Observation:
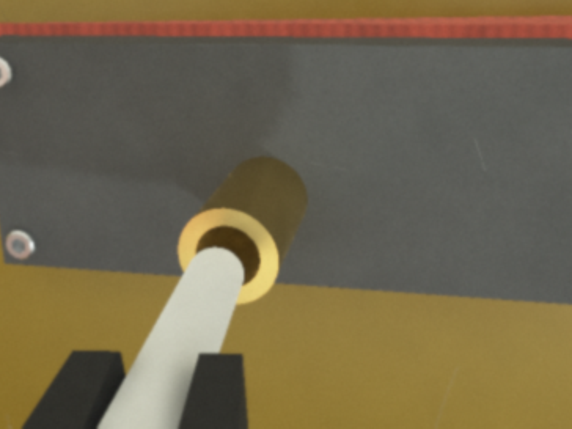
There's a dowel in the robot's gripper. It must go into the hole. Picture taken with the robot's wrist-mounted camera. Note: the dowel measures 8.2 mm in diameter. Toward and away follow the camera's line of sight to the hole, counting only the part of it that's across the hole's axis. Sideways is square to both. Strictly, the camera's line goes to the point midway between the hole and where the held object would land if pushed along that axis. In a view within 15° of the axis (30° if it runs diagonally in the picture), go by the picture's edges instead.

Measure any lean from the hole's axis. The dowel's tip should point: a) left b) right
b

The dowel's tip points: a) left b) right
a

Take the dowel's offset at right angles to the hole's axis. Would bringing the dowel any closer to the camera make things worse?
No

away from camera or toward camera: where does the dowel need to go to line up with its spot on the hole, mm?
toward camera, 0.6 mm

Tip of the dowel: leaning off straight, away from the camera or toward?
Away

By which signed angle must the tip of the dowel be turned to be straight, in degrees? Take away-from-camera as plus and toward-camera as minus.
-10°
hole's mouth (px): (227, 257)
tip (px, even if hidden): (216, 273)
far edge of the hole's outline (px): (212, 281)
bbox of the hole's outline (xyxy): [195, 225, 260, 287]
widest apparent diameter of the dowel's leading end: 49 px
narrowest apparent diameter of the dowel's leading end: 46 px
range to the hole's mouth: 9.9 cm
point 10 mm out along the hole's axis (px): (203, 296)
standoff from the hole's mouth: 3.8 mm
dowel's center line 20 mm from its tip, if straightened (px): (154, 370)
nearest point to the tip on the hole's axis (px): (219, 270)
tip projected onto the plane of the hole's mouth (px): (225, 259)
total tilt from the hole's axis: 11°
